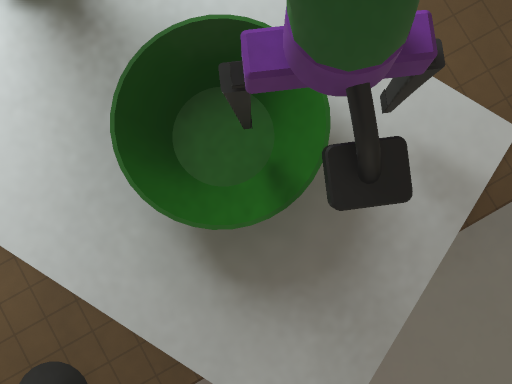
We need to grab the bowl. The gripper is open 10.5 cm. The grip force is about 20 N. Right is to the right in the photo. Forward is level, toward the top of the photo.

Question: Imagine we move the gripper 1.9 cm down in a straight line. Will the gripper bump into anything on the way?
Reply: No
